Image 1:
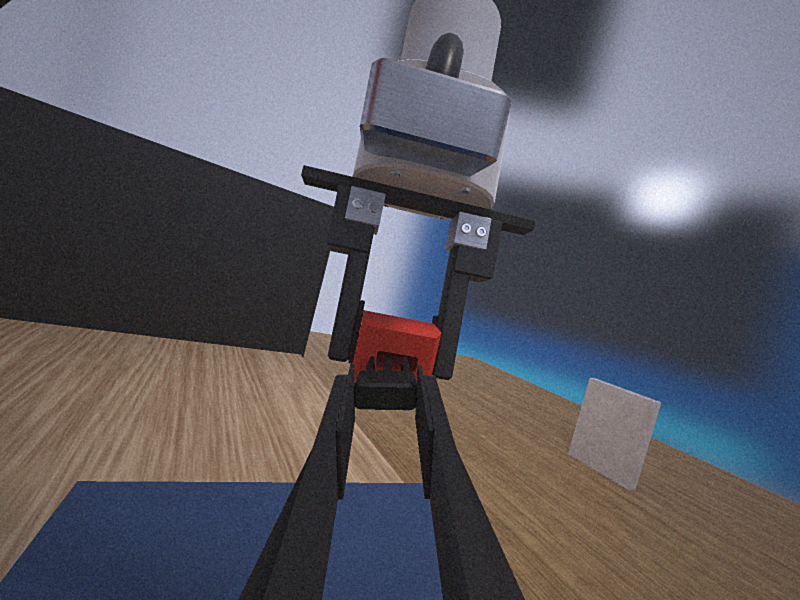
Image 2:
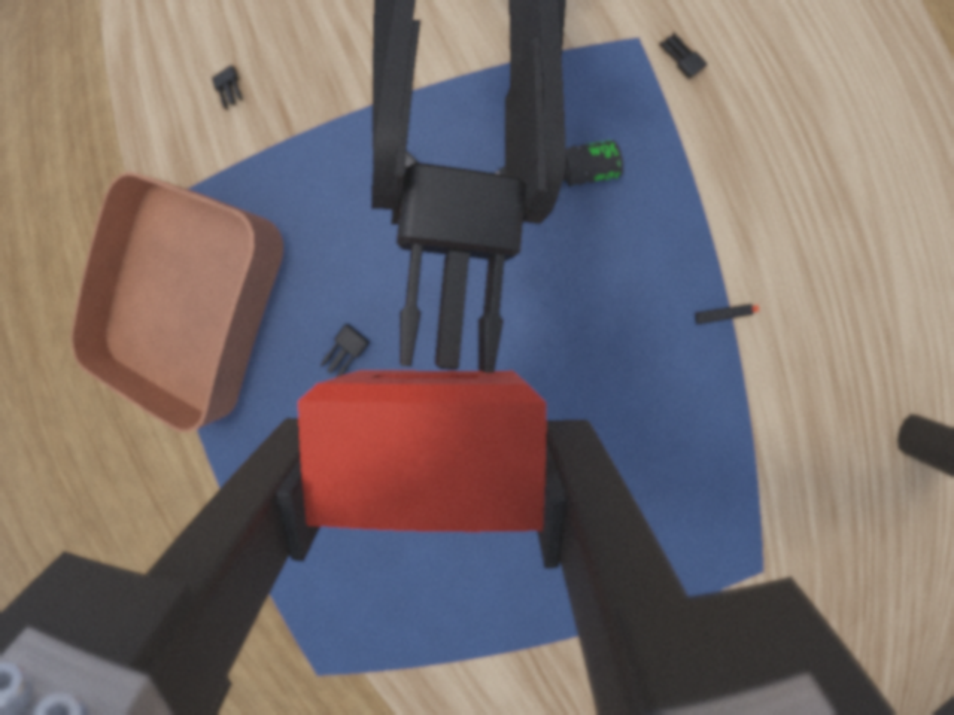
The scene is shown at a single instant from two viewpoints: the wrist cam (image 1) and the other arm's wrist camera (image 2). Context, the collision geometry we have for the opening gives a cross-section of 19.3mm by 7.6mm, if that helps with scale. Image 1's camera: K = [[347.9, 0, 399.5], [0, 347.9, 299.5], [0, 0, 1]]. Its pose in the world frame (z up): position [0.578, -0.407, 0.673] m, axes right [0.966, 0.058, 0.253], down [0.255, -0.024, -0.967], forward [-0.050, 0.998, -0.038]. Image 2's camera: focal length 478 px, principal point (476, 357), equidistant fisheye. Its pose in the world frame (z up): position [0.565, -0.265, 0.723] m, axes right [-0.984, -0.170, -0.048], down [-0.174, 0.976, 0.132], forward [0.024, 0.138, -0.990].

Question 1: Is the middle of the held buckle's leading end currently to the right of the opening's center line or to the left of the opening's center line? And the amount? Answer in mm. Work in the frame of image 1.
4 mm left
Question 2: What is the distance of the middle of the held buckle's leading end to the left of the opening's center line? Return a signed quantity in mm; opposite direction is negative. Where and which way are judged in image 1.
4
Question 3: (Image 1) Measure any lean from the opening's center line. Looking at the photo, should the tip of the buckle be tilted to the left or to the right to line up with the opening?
To the left.
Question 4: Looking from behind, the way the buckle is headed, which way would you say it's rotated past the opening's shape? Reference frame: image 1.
Counterclockwise.
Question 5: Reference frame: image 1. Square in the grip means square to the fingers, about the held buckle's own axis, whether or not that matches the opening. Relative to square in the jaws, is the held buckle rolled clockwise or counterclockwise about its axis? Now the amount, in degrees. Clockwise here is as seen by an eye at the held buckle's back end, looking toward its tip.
0°
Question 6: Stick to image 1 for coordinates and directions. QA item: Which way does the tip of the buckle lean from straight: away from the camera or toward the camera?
The tip leans 2° away from the camera.
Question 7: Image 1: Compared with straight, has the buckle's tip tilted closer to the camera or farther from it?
Farther from the camera.
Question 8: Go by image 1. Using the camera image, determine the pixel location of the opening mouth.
(396, 361)
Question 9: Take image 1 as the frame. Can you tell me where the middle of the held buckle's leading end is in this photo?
(388, 364)
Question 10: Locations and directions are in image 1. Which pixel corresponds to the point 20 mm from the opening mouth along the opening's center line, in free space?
(400, 377)
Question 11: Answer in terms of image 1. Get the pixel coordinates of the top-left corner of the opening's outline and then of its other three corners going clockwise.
(377, 350), (418, 357), (415, 373), (374, 366)
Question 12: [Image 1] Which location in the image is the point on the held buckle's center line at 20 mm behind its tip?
(386, 380)
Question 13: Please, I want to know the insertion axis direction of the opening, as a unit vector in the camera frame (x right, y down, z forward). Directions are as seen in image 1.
[-0.09, -0.15, 0.98]
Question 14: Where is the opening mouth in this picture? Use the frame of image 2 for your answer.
(425, 376)
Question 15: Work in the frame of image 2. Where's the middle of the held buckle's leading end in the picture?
(446, 368)
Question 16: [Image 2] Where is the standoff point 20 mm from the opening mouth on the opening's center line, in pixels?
(425, 265)
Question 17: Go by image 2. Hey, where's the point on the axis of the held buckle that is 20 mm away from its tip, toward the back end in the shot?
(456, 260)
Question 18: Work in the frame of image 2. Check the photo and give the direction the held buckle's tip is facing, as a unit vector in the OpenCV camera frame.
[-0.09, 1.00, 0.04]
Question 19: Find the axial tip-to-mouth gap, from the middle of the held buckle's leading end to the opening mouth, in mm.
1
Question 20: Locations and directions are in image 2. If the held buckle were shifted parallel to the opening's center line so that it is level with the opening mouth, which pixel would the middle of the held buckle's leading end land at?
(446, 375)
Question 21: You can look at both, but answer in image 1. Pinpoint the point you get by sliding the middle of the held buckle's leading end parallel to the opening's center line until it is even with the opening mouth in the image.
(388, 363)
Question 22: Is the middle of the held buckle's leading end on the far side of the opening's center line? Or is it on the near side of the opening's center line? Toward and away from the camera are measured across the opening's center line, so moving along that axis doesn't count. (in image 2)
far side
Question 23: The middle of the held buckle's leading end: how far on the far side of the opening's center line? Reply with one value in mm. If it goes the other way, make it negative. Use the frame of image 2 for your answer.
1
